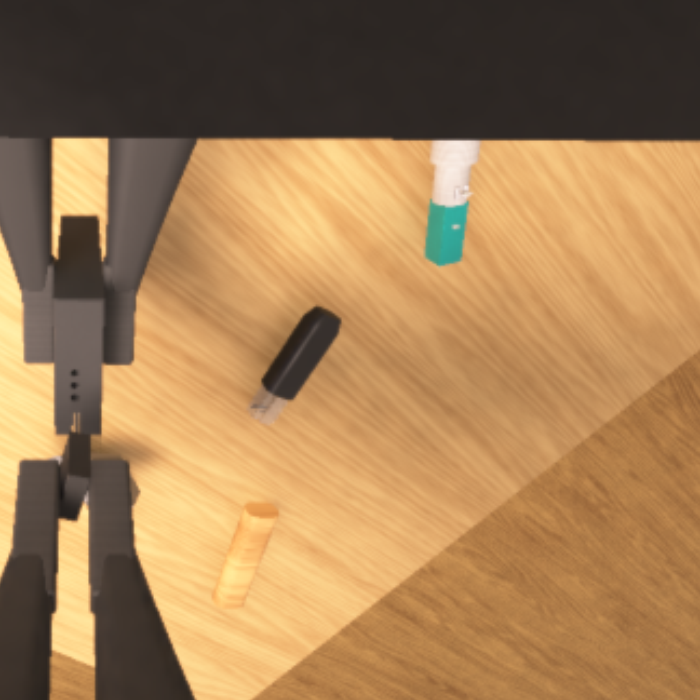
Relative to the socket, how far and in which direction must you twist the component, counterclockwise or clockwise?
Twist it 12.7° counterclockwise.

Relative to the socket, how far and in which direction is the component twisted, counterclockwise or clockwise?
It's twisted 12.7° clockwise.

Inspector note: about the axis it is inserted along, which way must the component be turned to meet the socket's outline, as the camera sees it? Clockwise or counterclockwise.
counterclockwise

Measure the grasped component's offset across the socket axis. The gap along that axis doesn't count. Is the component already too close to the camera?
No

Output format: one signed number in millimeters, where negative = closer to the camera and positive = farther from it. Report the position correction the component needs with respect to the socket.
-4.1

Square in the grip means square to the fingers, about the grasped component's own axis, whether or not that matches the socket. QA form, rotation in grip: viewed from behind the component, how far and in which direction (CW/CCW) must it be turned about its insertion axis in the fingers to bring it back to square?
12.7° CCW

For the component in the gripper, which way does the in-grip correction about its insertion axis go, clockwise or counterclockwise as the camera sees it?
counterclockwise
